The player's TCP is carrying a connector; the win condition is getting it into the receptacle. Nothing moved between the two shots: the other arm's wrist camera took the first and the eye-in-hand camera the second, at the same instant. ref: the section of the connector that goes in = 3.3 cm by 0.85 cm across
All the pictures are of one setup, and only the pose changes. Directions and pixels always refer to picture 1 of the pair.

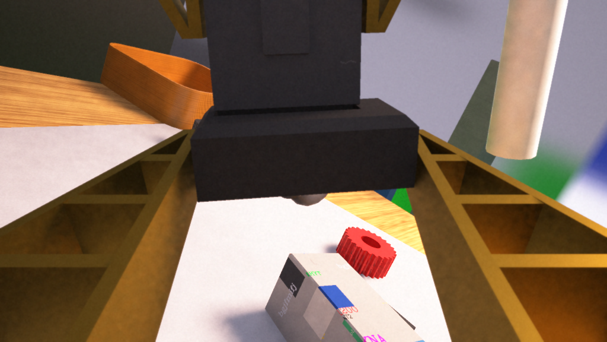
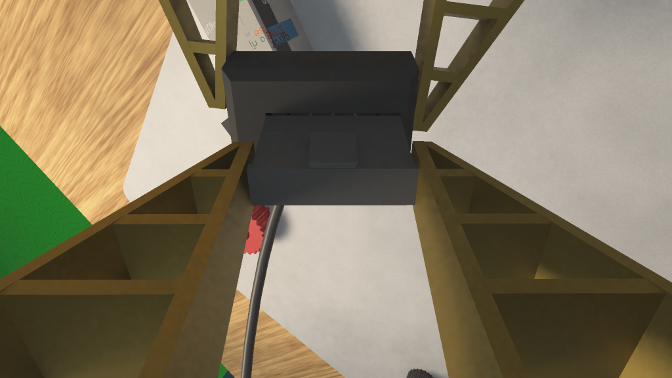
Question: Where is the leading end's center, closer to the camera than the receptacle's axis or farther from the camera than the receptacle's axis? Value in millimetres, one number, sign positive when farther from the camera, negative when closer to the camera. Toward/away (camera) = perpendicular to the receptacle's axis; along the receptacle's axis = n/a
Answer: 0
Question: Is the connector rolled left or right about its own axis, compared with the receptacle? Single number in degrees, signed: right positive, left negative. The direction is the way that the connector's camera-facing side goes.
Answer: 0
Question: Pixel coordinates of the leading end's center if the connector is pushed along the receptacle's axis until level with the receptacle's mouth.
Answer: [287, 108]

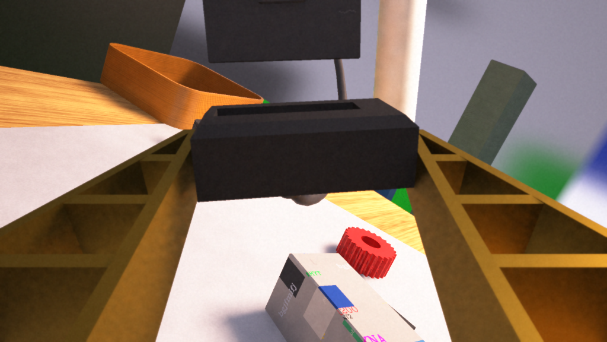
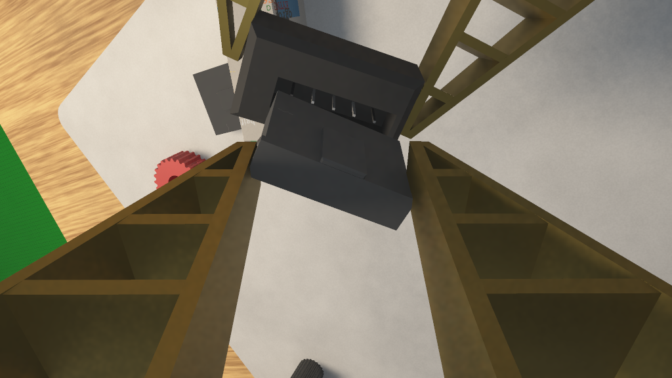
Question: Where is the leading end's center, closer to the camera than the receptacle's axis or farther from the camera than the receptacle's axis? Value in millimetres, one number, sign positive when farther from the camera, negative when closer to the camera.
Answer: 0
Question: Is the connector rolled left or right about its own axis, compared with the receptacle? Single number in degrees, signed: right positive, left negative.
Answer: -6
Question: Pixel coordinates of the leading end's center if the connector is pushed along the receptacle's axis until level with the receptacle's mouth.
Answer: [287, 108]

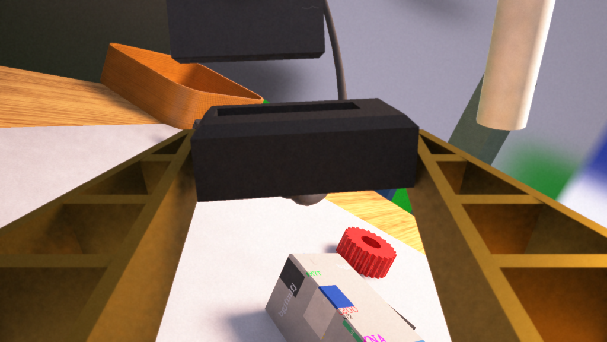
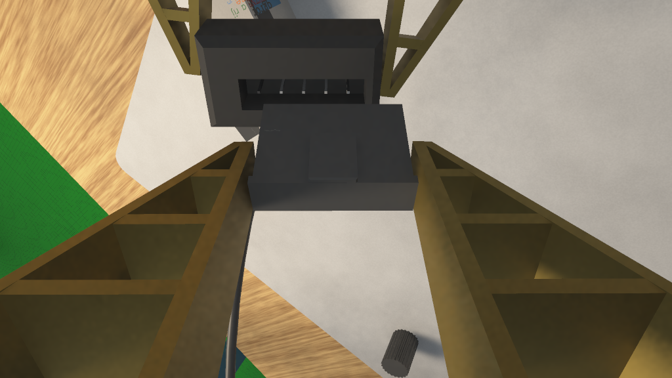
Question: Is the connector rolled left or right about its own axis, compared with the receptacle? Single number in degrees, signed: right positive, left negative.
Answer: 0
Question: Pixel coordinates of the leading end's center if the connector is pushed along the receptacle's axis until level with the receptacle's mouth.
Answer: [253, 110]

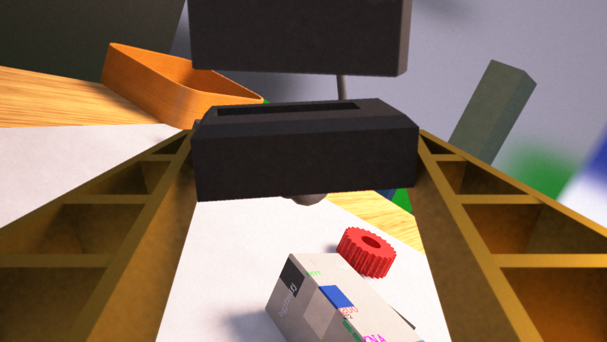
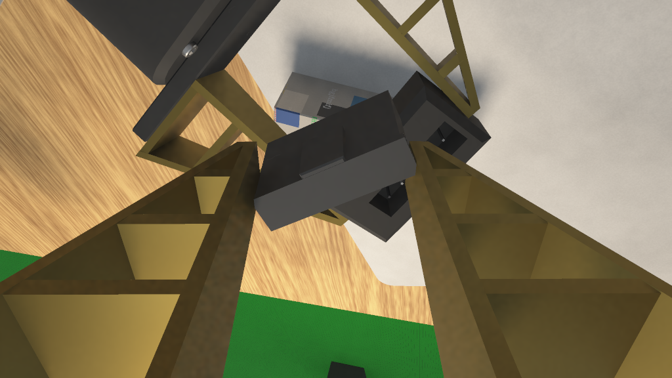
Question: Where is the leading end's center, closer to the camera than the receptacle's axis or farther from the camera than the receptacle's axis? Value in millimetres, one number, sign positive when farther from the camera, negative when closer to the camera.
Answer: -31
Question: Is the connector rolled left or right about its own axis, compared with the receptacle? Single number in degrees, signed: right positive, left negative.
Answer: -28
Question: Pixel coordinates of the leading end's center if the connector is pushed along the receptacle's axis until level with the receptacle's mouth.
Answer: [298, 143]

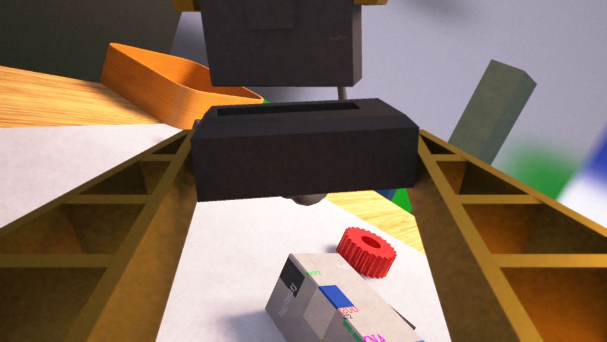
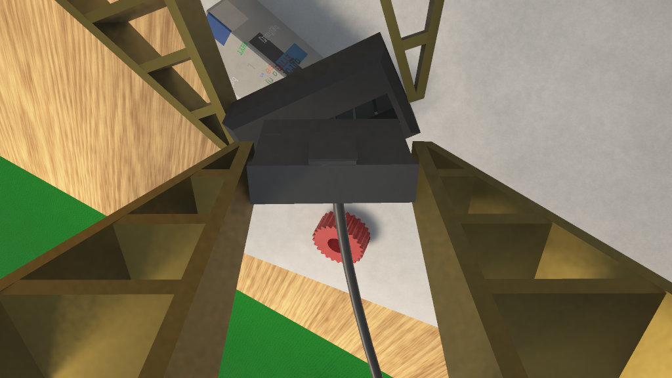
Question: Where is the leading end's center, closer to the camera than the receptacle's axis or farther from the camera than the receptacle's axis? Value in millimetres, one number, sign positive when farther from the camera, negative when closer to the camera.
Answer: -3
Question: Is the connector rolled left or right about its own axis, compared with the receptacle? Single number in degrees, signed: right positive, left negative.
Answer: -26
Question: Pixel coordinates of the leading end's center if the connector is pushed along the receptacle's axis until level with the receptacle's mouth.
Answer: [286, 111]

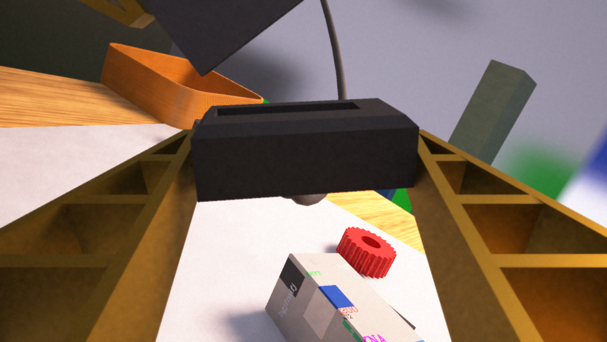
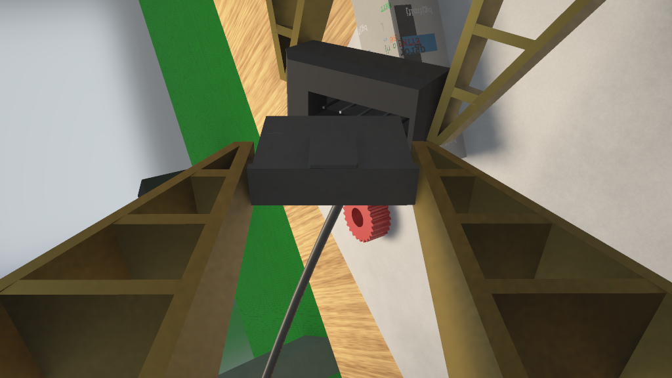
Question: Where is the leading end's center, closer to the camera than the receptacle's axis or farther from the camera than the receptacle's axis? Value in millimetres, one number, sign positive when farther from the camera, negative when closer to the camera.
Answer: -4
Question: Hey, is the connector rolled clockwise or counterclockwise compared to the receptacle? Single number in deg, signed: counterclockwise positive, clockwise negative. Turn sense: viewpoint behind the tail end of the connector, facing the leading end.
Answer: 1
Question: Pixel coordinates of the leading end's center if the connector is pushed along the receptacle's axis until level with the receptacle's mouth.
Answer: [270, 112]
